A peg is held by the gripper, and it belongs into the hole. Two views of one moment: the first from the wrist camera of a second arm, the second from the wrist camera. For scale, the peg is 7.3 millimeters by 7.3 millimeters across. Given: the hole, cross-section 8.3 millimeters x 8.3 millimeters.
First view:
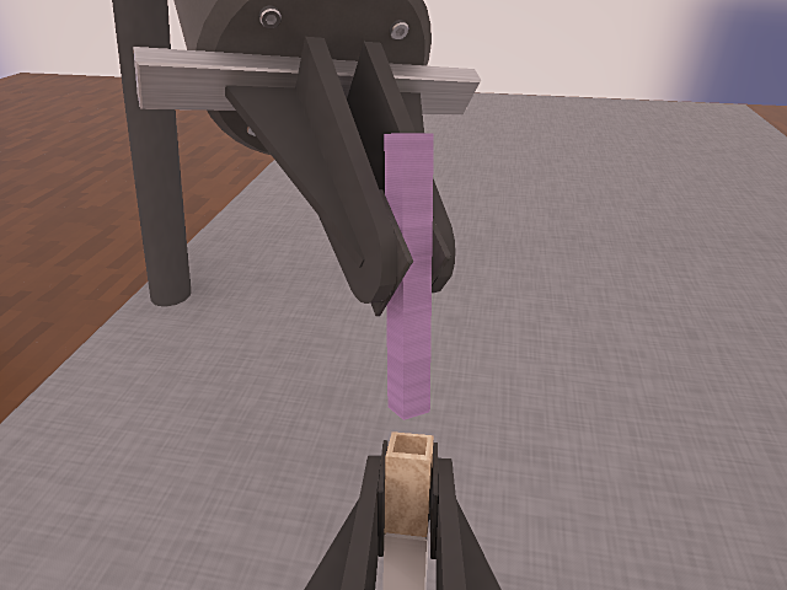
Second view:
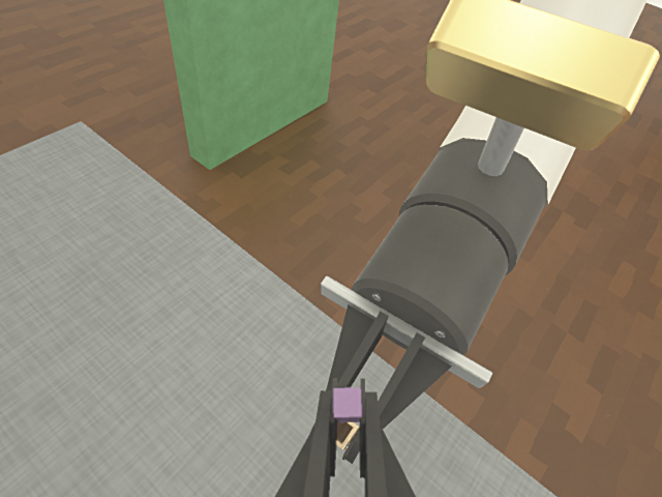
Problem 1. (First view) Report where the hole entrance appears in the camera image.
x=410, y=444

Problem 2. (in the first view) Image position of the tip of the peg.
x=408, y=409

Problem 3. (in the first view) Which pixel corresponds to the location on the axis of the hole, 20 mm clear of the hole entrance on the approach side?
x=413, y=373

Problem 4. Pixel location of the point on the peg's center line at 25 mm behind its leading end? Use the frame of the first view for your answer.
x=408, y=309

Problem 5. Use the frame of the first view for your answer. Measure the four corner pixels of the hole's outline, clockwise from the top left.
x=396, y=434, x=427, y=437, x=425, y=455, x=392, y=452

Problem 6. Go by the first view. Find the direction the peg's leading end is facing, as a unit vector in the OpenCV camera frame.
[0.01, 0.96, 0.29]

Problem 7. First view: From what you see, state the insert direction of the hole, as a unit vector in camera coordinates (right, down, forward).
[-0.02, 0.96, 0.29]

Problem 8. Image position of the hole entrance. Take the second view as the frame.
x=339, y=429

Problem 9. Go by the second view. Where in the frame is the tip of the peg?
x=349, y=412

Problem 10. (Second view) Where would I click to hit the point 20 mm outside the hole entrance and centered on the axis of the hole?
x=337, y=427

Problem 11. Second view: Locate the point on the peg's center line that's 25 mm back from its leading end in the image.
x=348, y=409

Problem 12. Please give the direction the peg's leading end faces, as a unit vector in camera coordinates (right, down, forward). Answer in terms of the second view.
[0.04, 0.38, 0.92]

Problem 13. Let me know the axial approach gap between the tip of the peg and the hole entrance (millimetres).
14.1 mm

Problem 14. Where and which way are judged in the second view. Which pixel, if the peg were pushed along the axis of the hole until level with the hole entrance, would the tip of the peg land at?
x=350, y=414

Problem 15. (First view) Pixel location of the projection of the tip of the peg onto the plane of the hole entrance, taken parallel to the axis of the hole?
x=406, y=460

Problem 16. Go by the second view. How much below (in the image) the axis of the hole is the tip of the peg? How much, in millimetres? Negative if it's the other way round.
-5.8

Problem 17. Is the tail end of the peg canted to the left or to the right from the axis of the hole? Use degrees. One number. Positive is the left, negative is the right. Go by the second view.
-1
